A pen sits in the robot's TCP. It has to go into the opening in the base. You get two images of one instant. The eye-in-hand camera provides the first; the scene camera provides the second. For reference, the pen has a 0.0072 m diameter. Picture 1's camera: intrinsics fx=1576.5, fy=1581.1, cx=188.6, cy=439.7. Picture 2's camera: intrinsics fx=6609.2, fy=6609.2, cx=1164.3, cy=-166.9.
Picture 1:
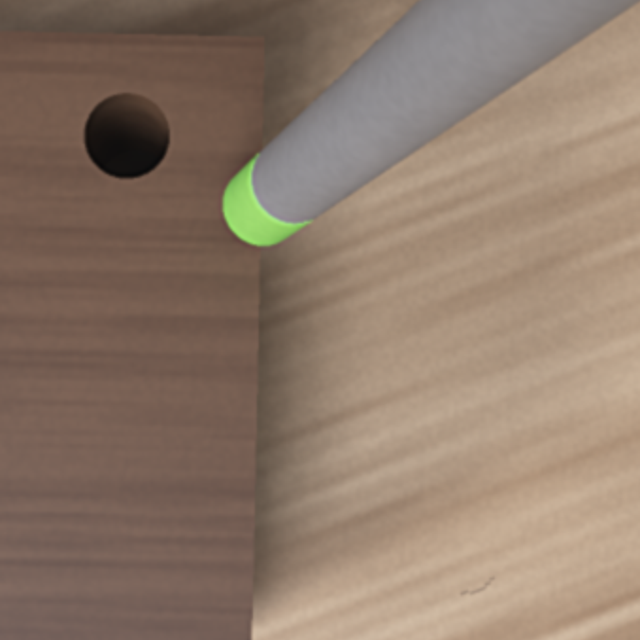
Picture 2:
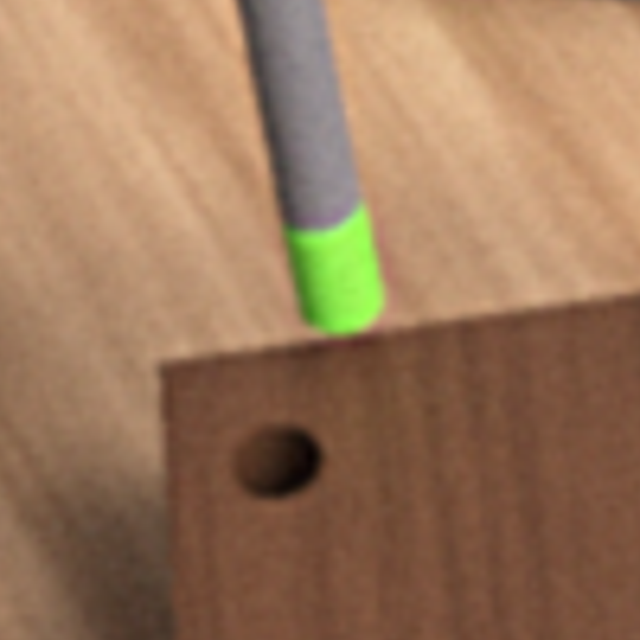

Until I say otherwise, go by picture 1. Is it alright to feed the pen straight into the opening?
Not yet. Swing the pen's top 10 degrees to the left, pivoting on its leading end. Move the pen 12.2 mm to the left and 7.2 mm toward the top of the picture. Then push it straight in.
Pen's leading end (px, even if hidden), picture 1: (260, 207)
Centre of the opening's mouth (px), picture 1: (126, 136)
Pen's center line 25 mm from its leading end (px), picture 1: (334, 147)
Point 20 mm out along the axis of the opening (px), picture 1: (117, 80)
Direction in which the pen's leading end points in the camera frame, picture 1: [-0.18, 0.03, 0.98]
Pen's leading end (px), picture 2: (342, 313)
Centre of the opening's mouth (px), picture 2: (276, 461)
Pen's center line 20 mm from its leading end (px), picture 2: (307, 137)
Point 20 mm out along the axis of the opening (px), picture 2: (243, 318)
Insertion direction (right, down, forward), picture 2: [0.04, 0.67, 0.74]
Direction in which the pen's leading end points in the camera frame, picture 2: [0.07, 0.79, 0.62]
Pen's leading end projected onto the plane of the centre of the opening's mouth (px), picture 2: (347, 336)
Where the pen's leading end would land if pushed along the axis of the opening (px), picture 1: (258, 213)
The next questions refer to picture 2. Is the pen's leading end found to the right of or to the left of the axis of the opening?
Right
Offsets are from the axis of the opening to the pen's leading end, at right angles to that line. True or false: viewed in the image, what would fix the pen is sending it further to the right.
False
